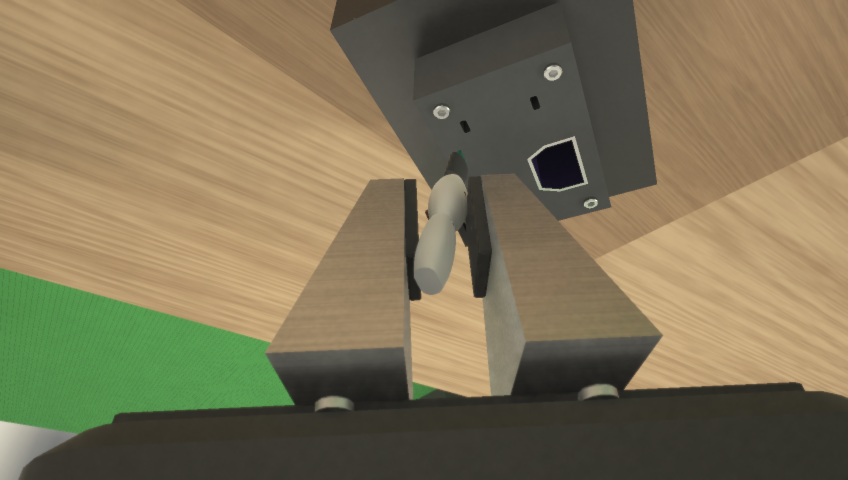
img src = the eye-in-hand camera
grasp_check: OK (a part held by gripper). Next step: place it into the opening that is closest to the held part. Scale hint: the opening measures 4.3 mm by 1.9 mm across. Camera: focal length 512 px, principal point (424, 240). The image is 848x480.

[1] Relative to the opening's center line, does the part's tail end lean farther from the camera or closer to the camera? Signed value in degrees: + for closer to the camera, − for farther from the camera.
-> 19

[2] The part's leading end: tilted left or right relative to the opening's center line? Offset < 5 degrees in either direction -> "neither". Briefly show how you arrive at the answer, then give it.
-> Leading end at (461, 156)
50 mm back along its center line: (428, 280)
If it were straight, that would be at (470, 338)
The difference has a component of 35.8 px left
At about 5.55 px/mm, that's 35.8 / 5.55 = 6.5 mm
Its tail end leans asin(6.5 / 50) = 7° that way, so its leading end points right
Answer: right

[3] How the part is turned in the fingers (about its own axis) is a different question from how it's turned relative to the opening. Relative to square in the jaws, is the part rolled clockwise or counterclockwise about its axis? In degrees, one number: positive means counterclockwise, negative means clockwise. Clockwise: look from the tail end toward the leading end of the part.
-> 22

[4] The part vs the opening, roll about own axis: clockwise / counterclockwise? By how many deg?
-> 1 degree counterclockwise
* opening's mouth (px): (465, 126)
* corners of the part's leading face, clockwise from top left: (456, 150), (461, 149), (466, 162), (461, 163)
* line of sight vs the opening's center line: 40 degrees
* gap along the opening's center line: 11.2 mm
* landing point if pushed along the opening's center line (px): (459, 127)
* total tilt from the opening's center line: 20 degrees
